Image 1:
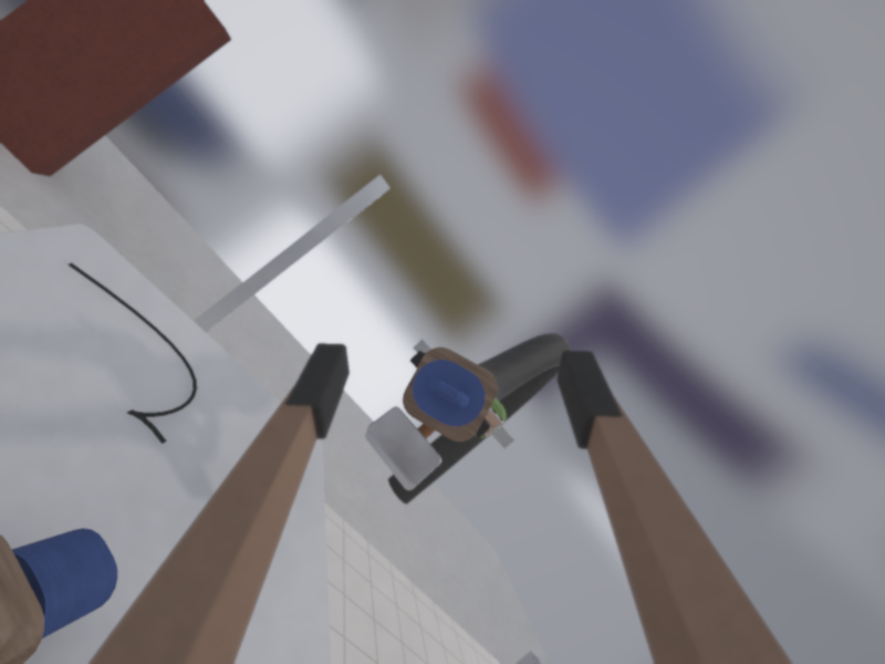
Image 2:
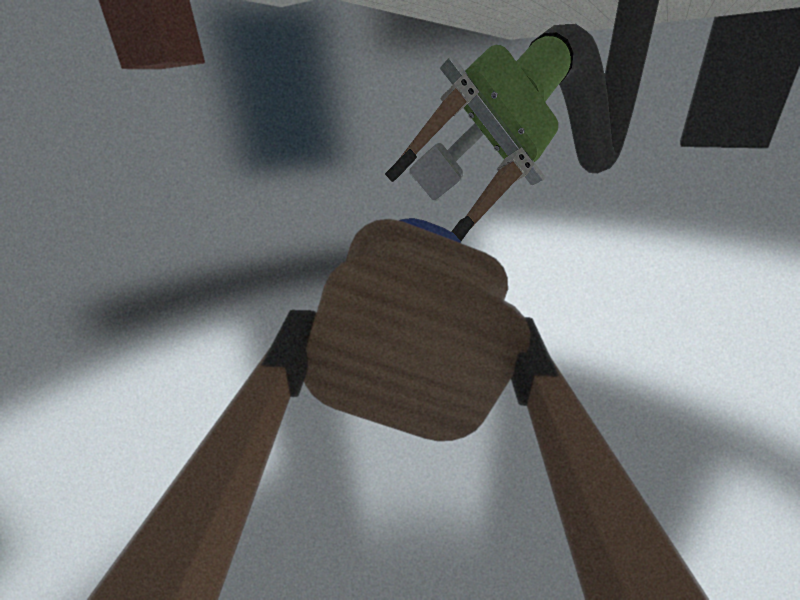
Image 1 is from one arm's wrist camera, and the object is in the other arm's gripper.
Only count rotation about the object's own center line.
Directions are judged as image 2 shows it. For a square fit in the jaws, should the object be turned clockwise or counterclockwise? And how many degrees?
Counterclockwise, 18.5 deg

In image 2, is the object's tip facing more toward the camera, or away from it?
Away
